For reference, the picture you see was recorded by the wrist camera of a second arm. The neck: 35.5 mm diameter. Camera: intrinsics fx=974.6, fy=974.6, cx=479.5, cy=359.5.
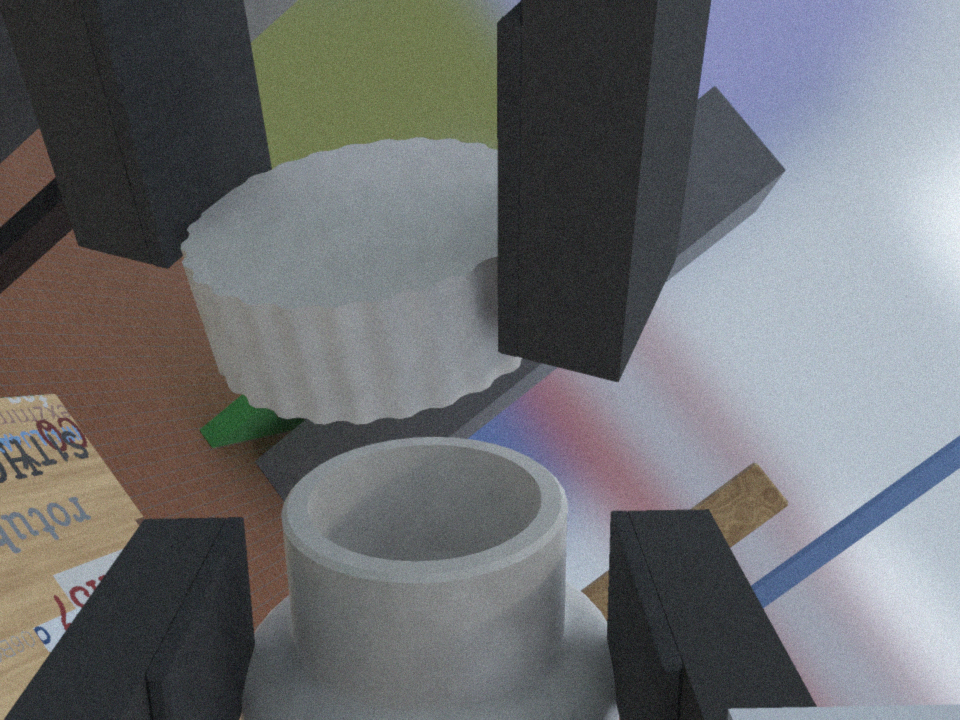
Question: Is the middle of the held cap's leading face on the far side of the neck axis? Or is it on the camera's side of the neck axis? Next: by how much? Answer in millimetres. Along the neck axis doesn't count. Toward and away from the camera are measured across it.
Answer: Far side, 3.6 mm
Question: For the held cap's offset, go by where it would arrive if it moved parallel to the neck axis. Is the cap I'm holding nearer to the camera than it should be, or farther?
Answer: It's farther than it should be.
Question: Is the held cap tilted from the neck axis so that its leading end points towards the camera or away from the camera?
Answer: Away
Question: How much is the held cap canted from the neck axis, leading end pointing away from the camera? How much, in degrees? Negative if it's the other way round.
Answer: 13
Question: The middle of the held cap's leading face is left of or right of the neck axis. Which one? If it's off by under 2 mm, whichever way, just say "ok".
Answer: Left
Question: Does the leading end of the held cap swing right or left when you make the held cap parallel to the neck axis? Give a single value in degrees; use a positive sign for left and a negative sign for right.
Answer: 8
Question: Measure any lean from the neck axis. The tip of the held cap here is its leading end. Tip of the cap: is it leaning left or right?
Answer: Right.
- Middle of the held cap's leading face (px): (385, 317)
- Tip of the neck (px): (425, 496)
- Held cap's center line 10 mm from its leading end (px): (370, 243)
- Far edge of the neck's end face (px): (420, 437)
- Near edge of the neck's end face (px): (430, 573)
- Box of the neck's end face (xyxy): [287, 437, 561, 573]
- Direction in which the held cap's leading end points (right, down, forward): [0.12, 0.81, 0.57]
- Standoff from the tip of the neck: 22.6 mm
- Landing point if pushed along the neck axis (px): (394, 484)
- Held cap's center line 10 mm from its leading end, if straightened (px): (381, 235)
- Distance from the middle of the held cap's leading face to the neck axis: 5.3 mm
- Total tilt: 15°
